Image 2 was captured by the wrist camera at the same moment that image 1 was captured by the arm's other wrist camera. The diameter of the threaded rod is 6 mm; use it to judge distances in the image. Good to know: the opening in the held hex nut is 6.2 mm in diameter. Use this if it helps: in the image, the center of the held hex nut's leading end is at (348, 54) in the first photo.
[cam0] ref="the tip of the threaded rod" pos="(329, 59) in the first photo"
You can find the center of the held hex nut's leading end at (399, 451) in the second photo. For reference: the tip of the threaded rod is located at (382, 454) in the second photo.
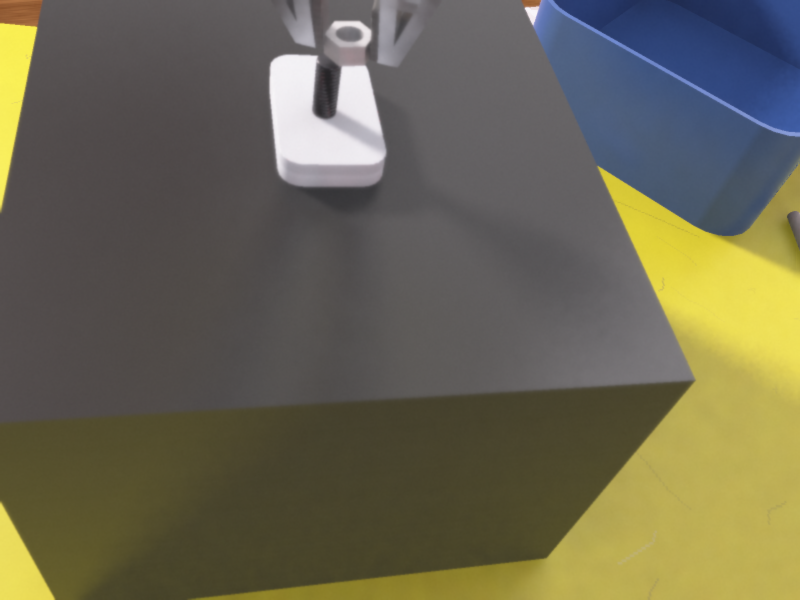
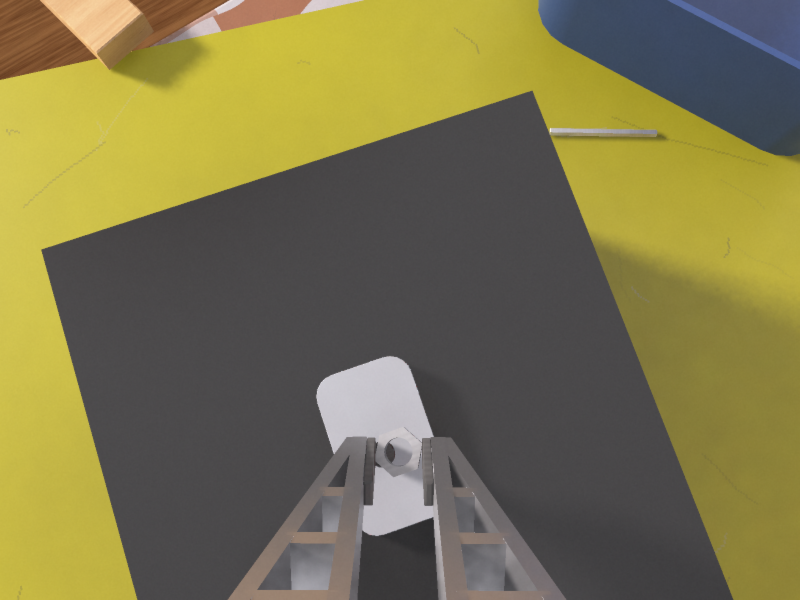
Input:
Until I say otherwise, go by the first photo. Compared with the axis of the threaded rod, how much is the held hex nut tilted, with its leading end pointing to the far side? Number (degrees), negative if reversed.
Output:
0
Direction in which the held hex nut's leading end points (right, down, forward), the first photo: [-0.10, 0.63, 0.77]
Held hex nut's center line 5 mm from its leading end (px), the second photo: (398, 451)
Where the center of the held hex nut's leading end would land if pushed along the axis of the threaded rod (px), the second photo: (399, 451)

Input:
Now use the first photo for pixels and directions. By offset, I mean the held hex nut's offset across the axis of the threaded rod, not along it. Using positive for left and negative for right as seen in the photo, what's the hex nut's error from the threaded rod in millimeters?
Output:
-4.1 mm

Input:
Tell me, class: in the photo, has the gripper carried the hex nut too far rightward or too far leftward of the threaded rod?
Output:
It has carried it too far rightward.
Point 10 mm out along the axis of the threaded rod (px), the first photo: (333, 20)
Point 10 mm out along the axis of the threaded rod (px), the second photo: (381, 455)
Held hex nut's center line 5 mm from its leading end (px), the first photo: (349, 34)
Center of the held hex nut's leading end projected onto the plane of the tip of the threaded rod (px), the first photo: (347, 62)
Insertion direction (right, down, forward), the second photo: [-0.01, 0.17, 0.99]

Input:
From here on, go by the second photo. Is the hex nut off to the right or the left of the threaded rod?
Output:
It's off to the right.

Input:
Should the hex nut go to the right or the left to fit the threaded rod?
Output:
It should go to the left.
